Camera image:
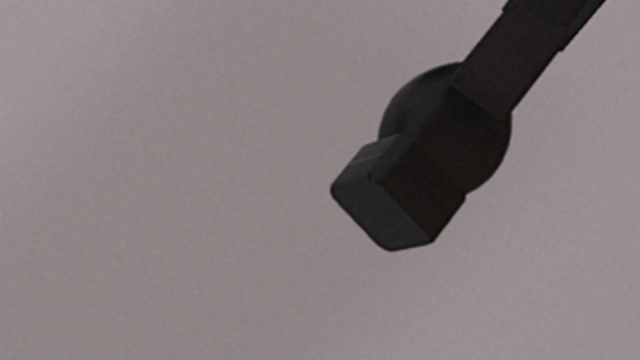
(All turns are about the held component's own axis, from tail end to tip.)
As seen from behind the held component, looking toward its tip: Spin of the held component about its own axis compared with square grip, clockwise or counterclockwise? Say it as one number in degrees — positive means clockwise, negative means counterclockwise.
-20

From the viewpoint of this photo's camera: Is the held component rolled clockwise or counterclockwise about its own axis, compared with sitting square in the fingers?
clockwise

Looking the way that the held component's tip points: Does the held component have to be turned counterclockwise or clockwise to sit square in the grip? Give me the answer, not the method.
clockwise

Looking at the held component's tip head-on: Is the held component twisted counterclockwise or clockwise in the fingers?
clockwise
